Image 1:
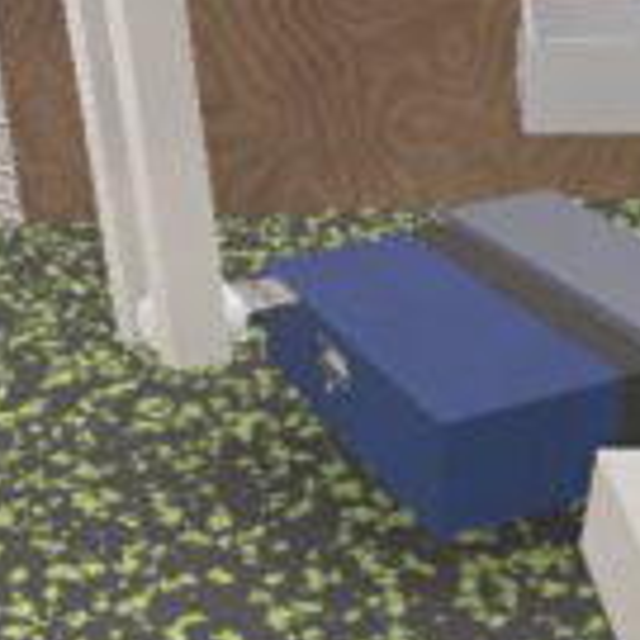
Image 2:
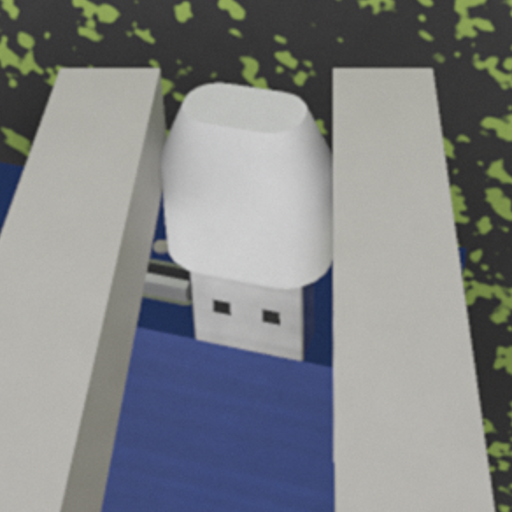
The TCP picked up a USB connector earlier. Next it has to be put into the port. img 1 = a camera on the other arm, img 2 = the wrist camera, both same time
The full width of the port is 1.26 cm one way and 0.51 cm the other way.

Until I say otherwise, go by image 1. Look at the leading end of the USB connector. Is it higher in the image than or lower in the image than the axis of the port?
Higher

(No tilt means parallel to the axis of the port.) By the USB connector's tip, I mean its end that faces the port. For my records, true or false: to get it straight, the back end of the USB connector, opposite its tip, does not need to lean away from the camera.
False

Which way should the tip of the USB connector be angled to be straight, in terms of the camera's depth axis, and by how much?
Toward the camera, 2°

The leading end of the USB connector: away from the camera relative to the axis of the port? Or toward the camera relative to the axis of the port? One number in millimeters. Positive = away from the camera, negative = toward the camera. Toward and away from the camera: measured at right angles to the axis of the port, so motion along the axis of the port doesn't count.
10.1

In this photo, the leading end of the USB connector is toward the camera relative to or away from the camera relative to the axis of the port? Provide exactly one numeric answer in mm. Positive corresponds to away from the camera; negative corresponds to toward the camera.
10.1

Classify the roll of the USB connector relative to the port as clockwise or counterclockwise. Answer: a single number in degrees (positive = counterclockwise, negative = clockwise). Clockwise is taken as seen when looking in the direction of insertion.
-2

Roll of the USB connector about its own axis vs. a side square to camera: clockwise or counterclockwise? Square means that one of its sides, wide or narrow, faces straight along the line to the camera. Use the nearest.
Clockwise

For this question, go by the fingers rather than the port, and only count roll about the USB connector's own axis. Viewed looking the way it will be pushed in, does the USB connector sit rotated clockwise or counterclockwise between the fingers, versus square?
clockwise
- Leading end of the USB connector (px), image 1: (286, 297)
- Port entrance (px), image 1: (331, 361)
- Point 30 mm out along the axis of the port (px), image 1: (185, 395)
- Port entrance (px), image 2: (145, 277)
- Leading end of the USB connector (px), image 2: (255, 336)
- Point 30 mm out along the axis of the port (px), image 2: (133, 55)
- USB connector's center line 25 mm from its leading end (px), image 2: (246, 147)
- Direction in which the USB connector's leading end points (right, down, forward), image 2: [0.00, 0.84, 0.54]
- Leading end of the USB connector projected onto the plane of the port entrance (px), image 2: (254, 352)
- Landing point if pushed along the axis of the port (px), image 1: (298, 294)

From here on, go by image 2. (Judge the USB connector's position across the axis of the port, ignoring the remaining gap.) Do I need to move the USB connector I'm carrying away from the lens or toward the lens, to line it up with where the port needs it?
I need to move it away from the lens.
